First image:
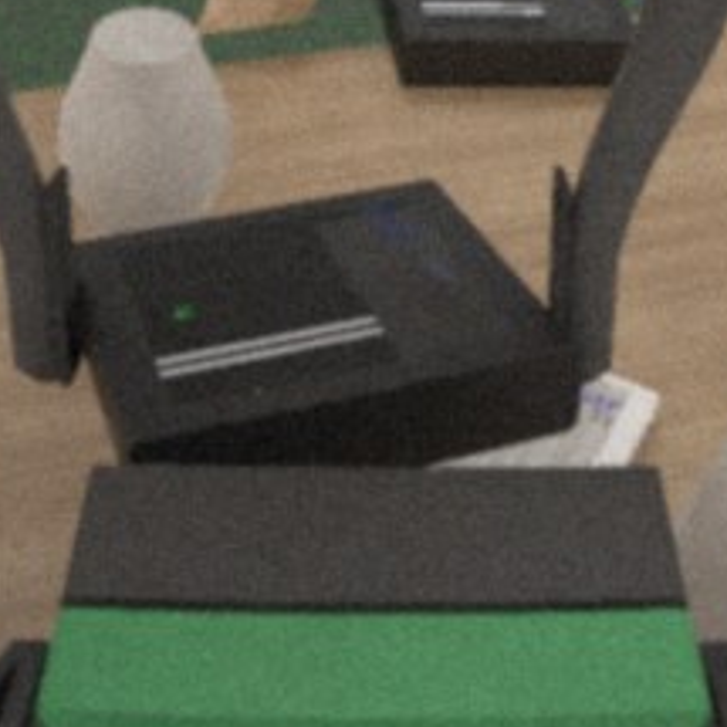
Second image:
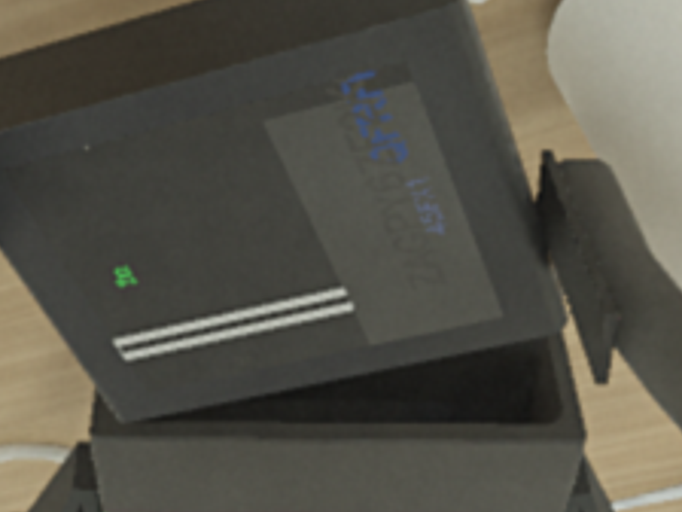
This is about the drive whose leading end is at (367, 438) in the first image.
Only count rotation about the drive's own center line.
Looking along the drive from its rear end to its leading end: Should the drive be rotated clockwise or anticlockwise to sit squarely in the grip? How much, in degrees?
1 degree anticlockwise
